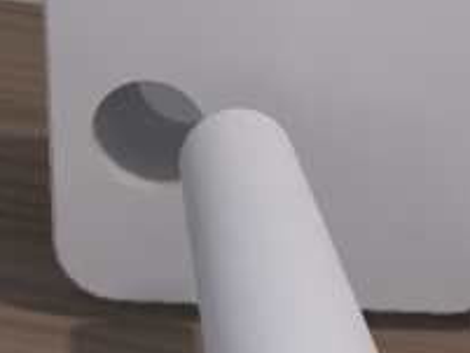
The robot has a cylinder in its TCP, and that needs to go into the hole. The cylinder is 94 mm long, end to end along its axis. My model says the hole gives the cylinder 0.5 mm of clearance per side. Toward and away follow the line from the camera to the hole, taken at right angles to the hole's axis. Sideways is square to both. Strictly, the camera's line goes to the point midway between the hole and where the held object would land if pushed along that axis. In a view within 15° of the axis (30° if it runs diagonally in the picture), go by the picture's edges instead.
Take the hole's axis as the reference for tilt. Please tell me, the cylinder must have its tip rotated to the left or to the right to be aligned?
To the right.
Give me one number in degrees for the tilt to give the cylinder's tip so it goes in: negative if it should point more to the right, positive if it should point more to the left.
-11°
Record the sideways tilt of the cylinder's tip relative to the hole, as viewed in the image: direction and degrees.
Left, 11°
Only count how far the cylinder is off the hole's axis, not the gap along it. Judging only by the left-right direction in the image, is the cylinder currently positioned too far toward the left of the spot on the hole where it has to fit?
No
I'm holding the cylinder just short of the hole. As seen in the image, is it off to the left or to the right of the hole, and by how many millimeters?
To the right, 11.7 mm
